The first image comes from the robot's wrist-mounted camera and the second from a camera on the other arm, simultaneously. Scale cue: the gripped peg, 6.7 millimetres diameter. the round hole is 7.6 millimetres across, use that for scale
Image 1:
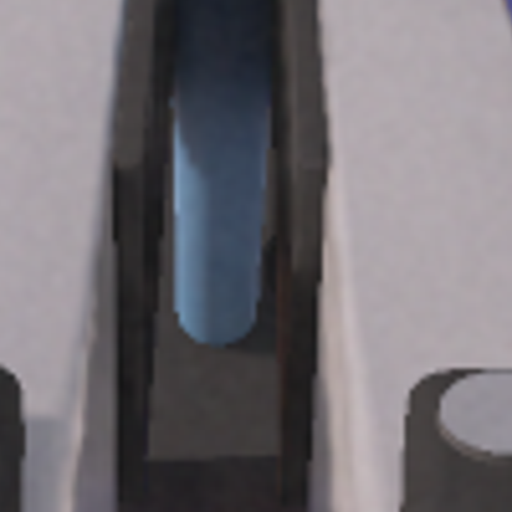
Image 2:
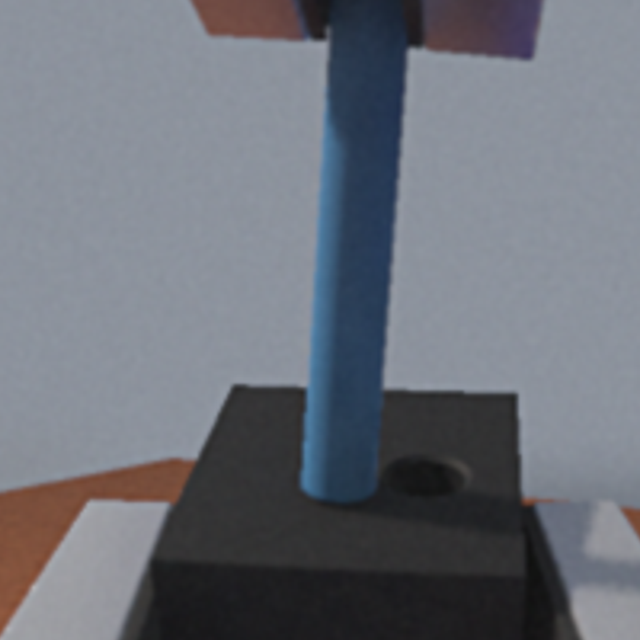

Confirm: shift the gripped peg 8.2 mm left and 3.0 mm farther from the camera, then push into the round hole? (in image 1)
No. That move goes the wrong way. Swing the gripped peg's tail end 4.5° left and 4.0° closer to the camera, pivoting on its leading end. Move the gripped peg 8.2 mm right and 3.0 mm farther from the camera. Then slide it straight in.
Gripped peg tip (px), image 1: [217, 309]
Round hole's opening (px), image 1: [308, 266]
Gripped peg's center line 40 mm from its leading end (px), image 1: [222, 83]
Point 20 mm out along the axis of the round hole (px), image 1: [302, 181]
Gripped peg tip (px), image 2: [338, 485]
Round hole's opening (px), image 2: [426, 475]
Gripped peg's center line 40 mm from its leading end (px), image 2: [368, 44]
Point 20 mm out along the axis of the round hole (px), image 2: [428, 273]
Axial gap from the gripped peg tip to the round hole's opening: 0.5 mm
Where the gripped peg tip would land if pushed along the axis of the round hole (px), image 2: [338, 490]
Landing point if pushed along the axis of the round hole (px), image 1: [217, 311]
